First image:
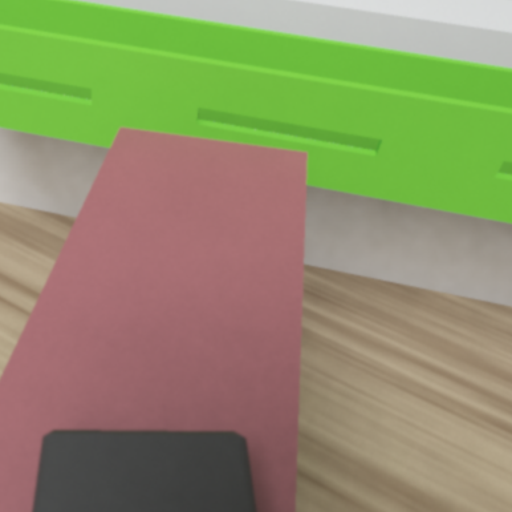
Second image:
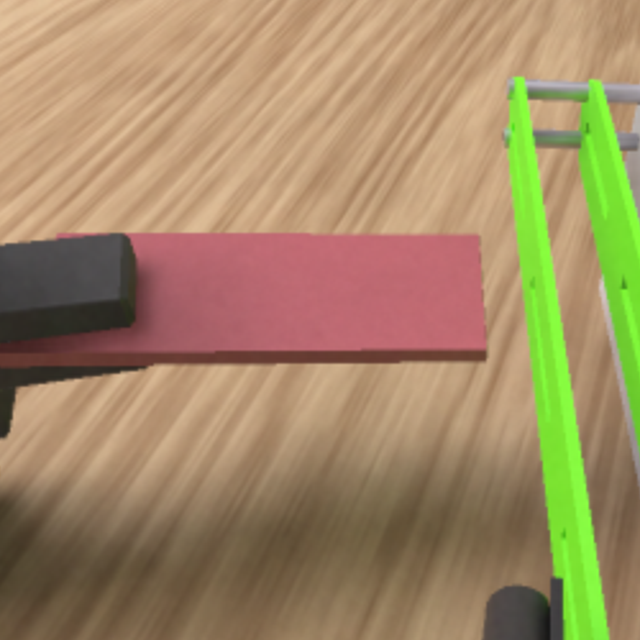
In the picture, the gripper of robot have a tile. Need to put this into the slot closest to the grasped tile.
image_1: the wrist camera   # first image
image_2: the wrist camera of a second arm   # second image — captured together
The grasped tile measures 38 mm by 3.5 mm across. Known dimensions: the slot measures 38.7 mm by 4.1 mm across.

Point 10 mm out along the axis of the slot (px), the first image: x=284, y=157
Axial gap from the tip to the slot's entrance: 10.7 mm
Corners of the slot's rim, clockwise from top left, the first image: x=198, y=107, x=382, y=139, x=376, y=156, x=196, y=123
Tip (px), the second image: x=482, y=293
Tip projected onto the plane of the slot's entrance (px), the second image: x=533, y=294
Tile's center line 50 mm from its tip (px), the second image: x=238, y=294
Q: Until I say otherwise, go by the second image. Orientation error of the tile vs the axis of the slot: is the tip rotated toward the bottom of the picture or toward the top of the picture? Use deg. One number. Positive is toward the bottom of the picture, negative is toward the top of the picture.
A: -1
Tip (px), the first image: x=210, y=145
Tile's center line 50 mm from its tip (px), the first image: x=162, y=339
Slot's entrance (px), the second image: x=539, y=344
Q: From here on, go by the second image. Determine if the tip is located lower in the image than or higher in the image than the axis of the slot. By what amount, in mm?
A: Higher, 10.3 mm
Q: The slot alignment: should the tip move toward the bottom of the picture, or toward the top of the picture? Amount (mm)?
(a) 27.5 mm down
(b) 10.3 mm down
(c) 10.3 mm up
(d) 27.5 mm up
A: b
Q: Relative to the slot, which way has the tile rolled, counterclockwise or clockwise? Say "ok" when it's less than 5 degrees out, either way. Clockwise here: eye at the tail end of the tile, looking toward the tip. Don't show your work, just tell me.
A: ok
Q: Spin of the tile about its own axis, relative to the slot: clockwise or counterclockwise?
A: Counterclockwise
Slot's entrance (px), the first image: x=286, y=131
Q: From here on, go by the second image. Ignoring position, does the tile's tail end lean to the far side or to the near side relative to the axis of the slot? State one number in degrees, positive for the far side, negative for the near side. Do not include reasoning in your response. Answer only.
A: 1
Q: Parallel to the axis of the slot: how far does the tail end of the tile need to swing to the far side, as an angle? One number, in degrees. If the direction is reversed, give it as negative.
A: -1
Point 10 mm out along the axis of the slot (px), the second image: x=489, y=344
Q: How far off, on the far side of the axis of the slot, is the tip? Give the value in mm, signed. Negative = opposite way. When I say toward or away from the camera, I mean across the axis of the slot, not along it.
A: 10.8
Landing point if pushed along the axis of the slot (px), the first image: x=217, y=119
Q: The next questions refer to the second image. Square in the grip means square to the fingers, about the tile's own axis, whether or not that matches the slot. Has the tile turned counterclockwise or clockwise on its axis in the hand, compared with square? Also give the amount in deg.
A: 0 degrees
